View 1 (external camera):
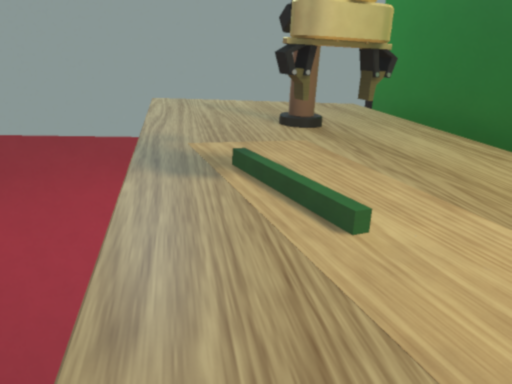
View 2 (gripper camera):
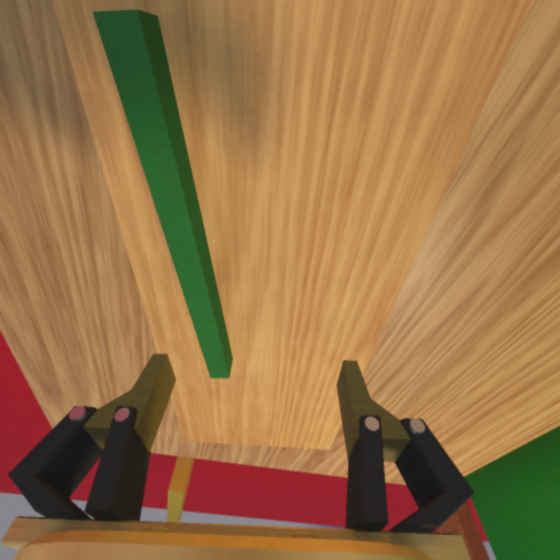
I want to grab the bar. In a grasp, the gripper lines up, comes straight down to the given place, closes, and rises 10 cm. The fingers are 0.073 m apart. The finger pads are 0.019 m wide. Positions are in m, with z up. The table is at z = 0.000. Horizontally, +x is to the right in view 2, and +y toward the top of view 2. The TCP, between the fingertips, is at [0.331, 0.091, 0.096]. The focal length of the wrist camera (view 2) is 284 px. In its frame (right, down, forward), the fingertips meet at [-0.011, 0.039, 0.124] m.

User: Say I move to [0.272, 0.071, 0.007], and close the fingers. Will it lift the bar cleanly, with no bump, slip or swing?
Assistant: Yes.

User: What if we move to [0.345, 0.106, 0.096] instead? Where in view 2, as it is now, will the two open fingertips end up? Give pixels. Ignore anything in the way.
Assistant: [197, 346] and [378, 352]

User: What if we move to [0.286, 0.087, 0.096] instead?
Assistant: [74, 370] and [237, 376]
